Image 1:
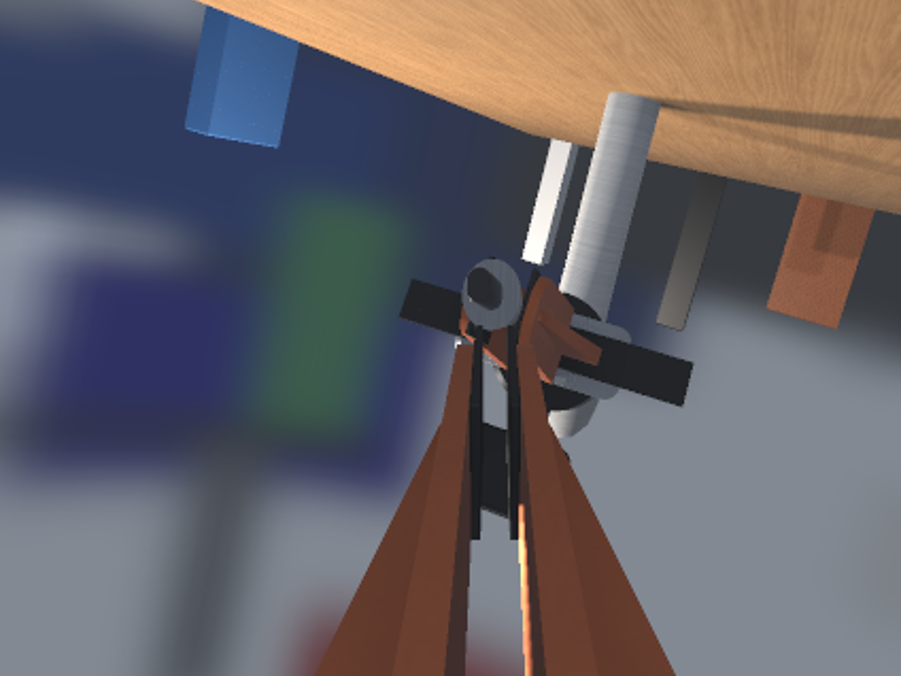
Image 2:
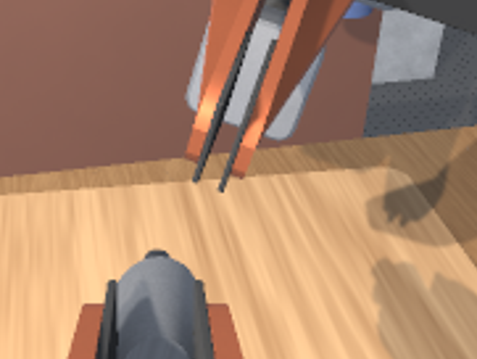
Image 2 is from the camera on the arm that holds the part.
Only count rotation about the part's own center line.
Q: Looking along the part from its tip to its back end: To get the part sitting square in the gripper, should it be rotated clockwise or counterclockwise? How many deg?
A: Clockwise, 16 degrees

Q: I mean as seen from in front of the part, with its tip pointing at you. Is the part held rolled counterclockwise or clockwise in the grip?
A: Counterclockwise

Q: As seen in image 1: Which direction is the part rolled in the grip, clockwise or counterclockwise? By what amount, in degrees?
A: Counterclockwise, 16 degrees
